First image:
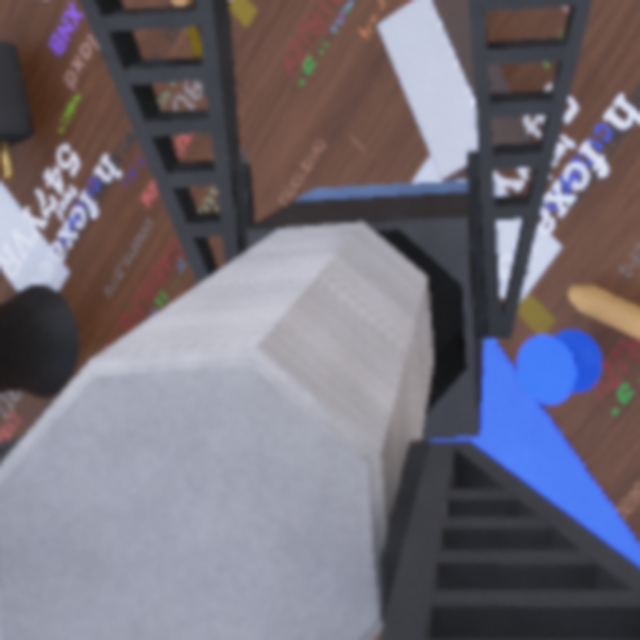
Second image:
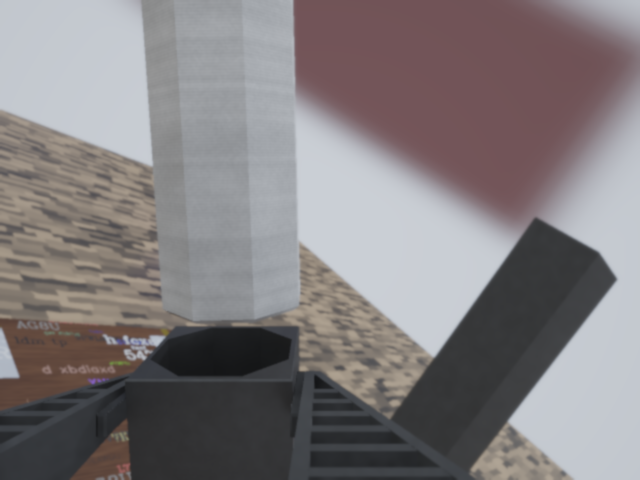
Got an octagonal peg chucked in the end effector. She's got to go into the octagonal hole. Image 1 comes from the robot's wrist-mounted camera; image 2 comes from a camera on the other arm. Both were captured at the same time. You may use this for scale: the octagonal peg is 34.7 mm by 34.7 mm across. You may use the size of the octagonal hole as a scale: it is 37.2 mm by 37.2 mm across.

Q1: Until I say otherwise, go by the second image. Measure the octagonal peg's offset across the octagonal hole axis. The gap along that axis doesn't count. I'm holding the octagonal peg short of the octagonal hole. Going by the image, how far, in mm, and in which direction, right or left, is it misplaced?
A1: 3 mm, right

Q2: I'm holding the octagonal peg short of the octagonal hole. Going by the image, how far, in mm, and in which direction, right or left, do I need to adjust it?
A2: 3 mm, left

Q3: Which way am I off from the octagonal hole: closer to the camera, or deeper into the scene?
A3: Closer to the camera.

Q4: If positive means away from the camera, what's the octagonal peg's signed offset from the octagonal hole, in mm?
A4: -5 mm

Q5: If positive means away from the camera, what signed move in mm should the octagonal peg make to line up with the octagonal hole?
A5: +5 mm
